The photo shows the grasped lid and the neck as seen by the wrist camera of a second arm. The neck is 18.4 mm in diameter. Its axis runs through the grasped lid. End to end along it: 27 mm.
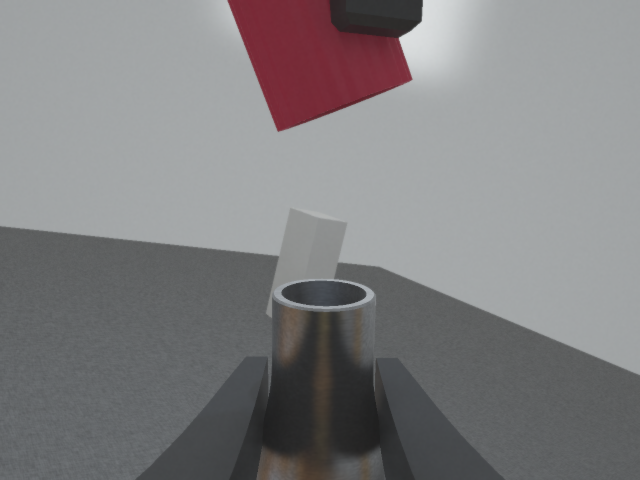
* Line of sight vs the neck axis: 72.7°
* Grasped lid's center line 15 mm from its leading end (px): (311, 15)
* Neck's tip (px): (323, 292)
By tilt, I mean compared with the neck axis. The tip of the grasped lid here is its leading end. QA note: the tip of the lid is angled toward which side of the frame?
Right
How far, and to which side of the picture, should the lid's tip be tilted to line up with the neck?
21.6° to the left
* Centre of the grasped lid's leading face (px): (344, 106)
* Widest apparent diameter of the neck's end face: 104 px
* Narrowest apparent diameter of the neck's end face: 31 px
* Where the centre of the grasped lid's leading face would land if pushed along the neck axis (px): (339, 295)
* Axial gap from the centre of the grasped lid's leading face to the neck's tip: 3.22 cm
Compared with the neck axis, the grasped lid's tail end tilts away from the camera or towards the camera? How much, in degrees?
Away, 0.9°
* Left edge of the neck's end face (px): (272, 291)
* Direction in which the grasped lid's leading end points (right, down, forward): [0.35, 0.92, 0.17]
